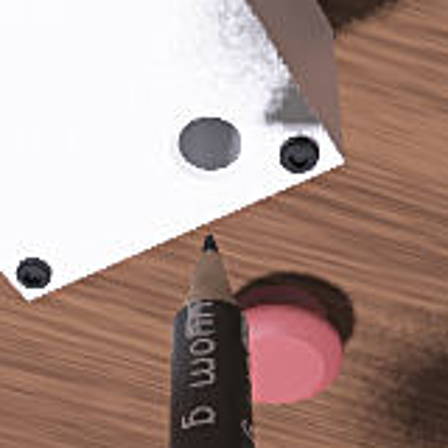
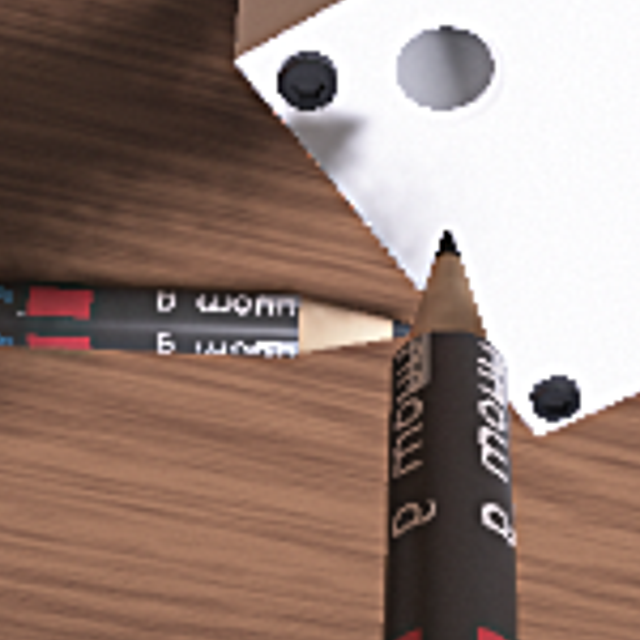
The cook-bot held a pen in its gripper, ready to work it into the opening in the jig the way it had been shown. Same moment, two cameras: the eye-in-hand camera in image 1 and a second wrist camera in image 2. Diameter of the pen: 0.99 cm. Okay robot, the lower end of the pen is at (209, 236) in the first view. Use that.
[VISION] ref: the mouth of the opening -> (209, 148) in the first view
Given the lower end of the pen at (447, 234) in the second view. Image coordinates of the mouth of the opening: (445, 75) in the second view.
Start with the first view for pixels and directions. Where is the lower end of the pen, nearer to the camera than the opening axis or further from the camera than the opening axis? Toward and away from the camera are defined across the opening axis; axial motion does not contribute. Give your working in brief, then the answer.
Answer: The first view: leading end at (209, 236), opening at (209, 148)
The second view: leading end at (447, 234), opening at (445, 75)
Let g be the gap along the axis, d the offset away from the first view's camera, and s the offset to the right in the first view
s ≈ 1.0 mm
In the first view it looks 12.5 mm out along the axis: 0.56 g + 0.83 d = 12.5
In the second view it looks 14.7 mm out along the axis: 0.55 g - 0.83 d - 0.12 s = 14.7
Solving: g = 24.6 mm, d = -1.5 mm
Answer: Nearer

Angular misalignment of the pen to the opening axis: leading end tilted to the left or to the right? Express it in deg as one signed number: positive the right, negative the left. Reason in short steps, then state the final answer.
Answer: Leading end at (209, 236)
30 mm back along its center line: (211, 390)
If it were straight, that would be at (199, 391)
The difference has a component of 12.0 px to the right
At about 8.22 px/mm, that's 12.0 / 8.22 = 1.5 mm
Its back end leans asin(1.5 / 30) = 3° that way, so its leading end points to the left
Answer: -3
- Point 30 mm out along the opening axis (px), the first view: (200, 269)
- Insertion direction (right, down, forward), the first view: [0.05, -0.66, 0.75]
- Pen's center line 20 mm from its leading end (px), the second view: (448, 382)
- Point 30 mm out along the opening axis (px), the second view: (462, 258)
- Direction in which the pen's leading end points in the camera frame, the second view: [0.00, -0.66, 0.75]
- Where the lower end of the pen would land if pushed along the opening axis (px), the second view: (434, 88)
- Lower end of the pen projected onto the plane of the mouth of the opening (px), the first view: (216, 140)
